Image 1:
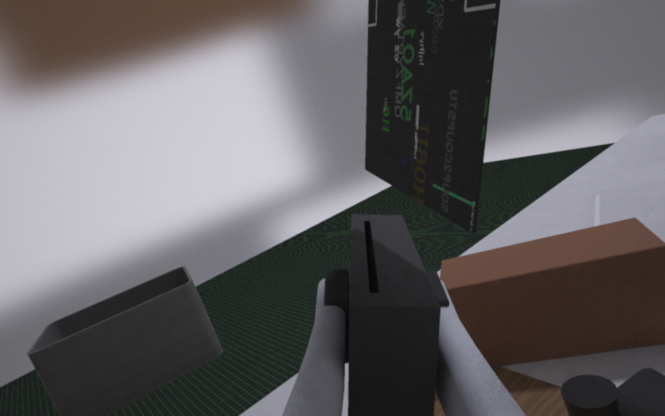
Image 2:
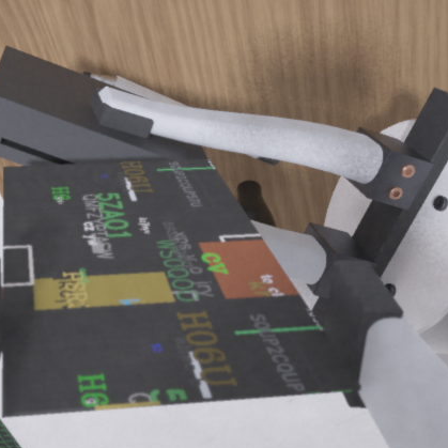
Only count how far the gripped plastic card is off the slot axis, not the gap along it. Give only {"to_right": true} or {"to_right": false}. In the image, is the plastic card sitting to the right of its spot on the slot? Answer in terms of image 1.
{"to_right": true}

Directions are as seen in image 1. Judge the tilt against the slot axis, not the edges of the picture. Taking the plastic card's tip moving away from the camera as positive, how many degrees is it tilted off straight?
5°
